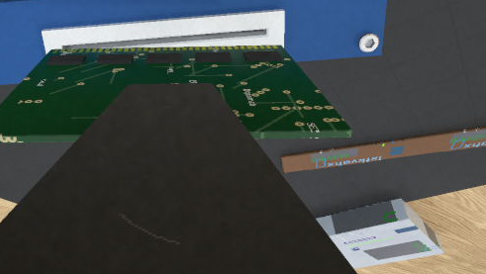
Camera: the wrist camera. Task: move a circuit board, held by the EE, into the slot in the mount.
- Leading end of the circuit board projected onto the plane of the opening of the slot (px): [167, 35]
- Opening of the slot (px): [163, 40]
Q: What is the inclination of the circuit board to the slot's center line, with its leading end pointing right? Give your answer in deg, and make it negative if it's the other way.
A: -1.0
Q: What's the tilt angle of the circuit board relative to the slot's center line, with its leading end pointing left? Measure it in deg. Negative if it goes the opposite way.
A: 1.0
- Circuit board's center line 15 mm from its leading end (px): [164, 64]
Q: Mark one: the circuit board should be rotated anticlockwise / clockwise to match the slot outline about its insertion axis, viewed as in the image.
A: anticlockwise
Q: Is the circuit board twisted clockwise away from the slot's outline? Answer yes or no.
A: Yes
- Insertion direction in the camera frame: [0.02, -0.38, 0.92]
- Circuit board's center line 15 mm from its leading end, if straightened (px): [164, 64]
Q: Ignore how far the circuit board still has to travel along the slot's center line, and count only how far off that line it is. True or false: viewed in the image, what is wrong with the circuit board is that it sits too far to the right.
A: True
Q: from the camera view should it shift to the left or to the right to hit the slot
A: to the left
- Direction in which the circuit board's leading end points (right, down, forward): [0.00, -0.38, 0.93]
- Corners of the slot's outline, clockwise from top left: [63, 45], [264, 29], [264, 35], [65, 51]
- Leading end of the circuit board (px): [165, 49]
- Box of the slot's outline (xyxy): [63, 29, 264, 51]
